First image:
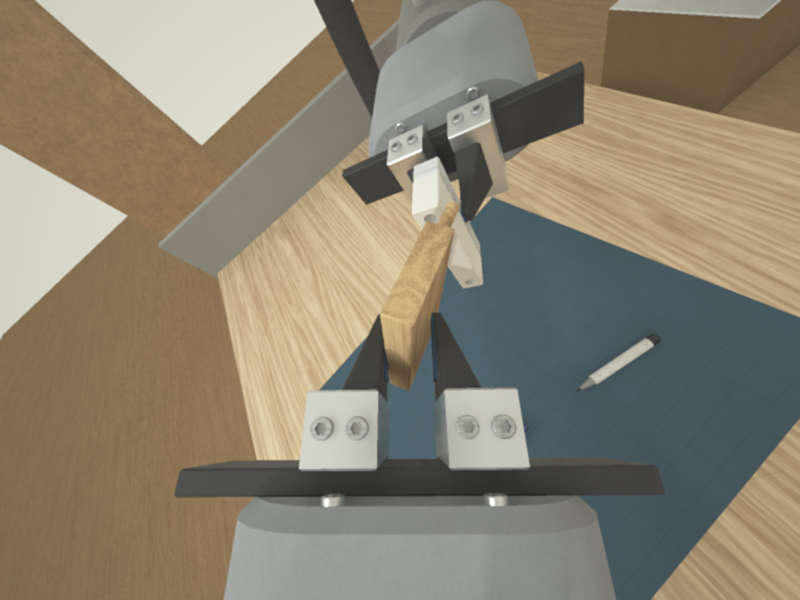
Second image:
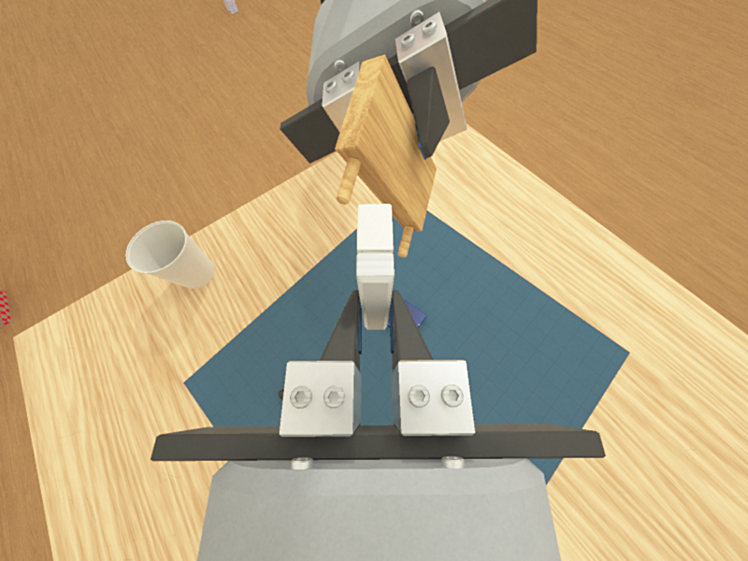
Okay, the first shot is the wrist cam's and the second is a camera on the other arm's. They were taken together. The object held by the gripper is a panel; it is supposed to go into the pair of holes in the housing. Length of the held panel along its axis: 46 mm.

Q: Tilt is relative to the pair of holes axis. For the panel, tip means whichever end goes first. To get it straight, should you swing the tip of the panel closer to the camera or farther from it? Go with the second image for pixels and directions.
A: closer
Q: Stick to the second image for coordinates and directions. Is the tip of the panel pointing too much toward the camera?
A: No
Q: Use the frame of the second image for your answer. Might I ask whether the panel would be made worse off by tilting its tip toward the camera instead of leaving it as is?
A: No
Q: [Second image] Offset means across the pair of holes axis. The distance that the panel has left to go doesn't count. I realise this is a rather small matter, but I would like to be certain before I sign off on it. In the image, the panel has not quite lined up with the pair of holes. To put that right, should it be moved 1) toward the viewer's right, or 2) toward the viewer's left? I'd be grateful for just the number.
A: 2
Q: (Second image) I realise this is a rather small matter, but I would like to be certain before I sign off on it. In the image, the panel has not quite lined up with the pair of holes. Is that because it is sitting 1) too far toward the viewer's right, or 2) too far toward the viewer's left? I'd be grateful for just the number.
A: 1
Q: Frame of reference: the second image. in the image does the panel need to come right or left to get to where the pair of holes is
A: left
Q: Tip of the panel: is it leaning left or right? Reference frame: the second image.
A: Left.
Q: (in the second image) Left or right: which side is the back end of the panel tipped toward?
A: Right
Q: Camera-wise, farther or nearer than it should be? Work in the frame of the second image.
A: Nearer
